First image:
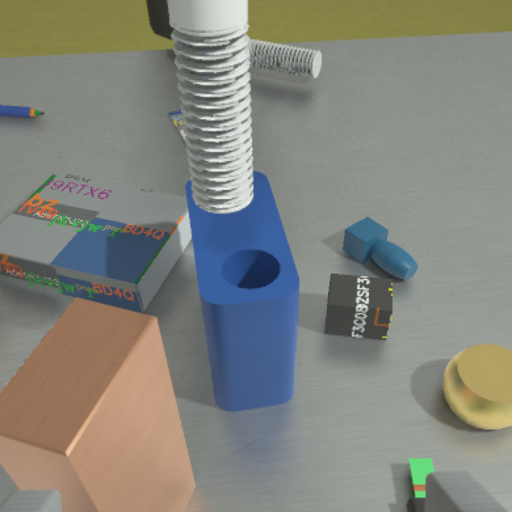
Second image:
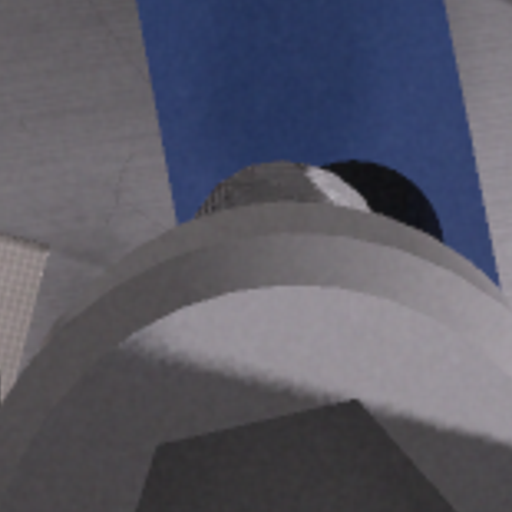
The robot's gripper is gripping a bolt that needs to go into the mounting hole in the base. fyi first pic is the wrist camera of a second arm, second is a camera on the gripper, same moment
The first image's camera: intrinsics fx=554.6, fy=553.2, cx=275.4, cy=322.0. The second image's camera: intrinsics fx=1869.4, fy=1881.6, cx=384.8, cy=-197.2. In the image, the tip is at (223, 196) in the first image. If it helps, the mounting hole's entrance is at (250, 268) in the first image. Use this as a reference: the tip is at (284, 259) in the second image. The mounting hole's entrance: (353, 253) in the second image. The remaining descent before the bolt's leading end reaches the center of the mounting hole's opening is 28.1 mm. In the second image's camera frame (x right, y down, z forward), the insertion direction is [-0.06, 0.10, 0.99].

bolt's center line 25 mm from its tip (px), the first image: (217, 123)
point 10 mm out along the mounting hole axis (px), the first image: (249, 246)
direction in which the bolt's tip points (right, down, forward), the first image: [0.00, 0.67, 0.74]
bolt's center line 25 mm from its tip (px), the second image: (285, 301)
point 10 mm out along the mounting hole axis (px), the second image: (357, 266)
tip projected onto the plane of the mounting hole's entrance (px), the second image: (283, 224)
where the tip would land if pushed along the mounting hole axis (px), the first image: (228, 262)

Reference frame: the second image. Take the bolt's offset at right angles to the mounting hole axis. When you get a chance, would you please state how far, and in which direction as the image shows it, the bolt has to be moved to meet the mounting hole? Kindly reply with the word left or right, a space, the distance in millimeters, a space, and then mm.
right 8.1 mm

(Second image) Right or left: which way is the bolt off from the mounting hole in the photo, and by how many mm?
Left, 8.1 mm

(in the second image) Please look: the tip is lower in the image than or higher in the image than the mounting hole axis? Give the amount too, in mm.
3.3 mm higher

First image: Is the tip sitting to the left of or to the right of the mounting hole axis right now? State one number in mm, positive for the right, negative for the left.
-7.7
